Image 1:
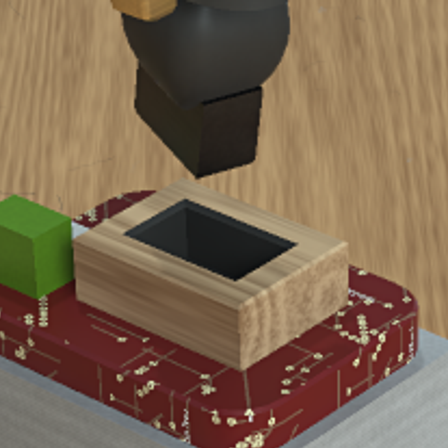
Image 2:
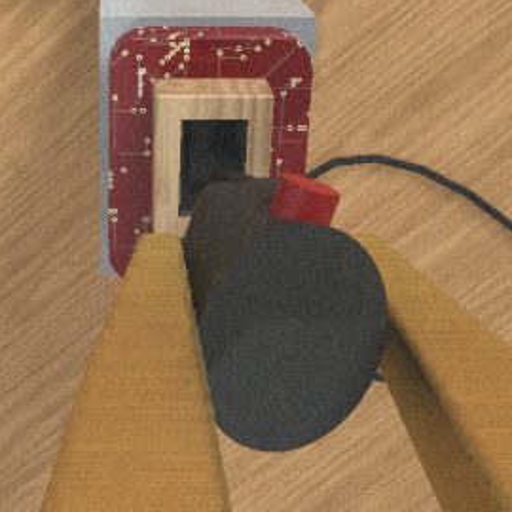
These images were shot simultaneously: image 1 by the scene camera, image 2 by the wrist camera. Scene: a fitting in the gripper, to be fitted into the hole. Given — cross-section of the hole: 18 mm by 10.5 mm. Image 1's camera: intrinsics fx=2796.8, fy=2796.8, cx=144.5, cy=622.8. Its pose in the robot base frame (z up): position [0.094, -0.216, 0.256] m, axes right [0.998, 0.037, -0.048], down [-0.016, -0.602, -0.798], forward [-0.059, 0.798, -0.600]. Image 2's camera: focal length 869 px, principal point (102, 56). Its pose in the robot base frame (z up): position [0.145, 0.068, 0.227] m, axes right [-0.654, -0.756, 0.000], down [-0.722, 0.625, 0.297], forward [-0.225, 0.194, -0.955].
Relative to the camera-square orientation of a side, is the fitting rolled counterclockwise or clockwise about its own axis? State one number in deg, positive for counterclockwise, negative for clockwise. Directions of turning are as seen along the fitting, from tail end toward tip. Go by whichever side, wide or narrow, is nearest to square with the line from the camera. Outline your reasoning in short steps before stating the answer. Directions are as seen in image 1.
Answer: Across its tip, its midline runs from (166, 146) to (221, 130)
Square to the camera, that would run from (162, 135) to (225, 141)
So it's rolled about 33° counterclockwise
So: 33
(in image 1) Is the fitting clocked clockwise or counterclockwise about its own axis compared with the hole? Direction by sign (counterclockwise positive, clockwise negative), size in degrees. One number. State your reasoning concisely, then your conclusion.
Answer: Across its tip, its midline runs from (166, 146) to (221, 130)
Matched to the hole, that would run from (172, 150) to (215, 125)
So it's rolled about 18° clockwise
So: -18
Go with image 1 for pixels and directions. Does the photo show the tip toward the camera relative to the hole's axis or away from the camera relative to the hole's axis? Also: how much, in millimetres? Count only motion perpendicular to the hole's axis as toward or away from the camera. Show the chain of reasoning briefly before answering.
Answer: Image 1: tip at (193, 138), hole at (209, 239)
Image 2: tip at (221, 214), hole at (212, 169)
Let g be the gap along the axis, d the offset away from image 1's camera, and s the offset to the right in image 1
s ≈ -1.5 mm
In image 1 it looks 12.5 mm out along the axis: 0.87 g + 0.49 d = 12.5
In image 2 it looks -0.7 mm across the axis (right is positive): -0.9 d - 0.44 s = -0.7
Solving: g = 13.5 mm, d = 1.5 mm
So: Away, 1.5 mm
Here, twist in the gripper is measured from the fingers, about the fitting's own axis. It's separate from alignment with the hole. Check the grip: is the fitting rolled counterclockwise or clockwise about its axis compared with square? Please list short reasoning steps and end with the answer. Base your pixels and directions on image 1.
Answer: Across its tip, its midline runs from (166, 146) to (221, 130)
Square in the fingers, that would run from (172, 150) to (215, 125)
So it's rolled about 17° clockwise
So: Clockwise
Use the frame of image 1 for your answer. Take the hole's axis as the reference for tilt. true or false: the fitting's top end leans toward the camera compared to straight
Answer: true
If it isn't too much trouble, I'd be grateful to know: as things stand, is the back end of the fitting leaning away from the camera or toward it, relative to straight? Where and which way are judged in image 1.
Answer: Toward
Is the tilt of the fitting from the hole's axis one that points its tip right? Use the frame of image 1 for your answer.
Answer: No
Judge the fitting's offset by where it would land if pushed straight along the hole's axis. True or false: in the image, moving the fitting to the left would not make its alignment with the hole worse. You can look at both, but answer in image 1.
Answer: False
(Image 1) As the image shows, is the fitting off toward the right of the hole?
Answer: No
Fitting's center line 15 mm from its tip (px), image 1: (203, 35)
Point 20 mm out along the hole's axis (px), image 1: (204, 95)
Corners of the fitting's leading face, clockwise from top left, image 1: (136, 113), (191, 98), (251, 163), (196, 179)
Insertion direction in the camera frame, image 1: [0.05, 0.80, 0.60]
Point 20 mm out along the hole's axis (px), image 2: (227, 221)
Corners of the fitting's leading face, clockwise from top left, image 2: (213, 165), (257, 179), (229, 262), (185, 249)
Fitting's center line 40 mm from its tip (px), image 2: (276, 312)
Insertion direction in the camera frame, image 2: [0.00, -0.30, 0.95]
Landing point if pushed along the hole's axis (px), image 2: (211, 179)
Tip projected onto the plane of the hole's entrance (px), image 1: (197, 233)
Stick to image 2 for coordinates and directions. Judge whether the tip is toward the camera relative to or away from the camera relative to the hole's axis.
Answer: Away
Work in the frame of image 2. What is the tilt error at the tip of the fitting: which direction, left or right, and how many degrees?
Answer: Left, 5°
